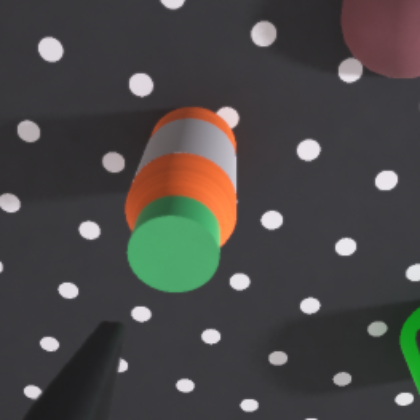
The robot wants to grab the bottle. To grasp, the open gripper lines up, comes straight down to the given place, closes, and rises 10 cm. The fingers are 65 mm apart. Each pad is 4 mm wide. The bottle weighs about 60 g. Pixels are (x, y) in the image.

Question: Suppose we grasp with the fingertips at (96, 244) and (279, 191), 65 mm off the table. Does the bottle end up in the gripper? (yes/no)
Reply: yes
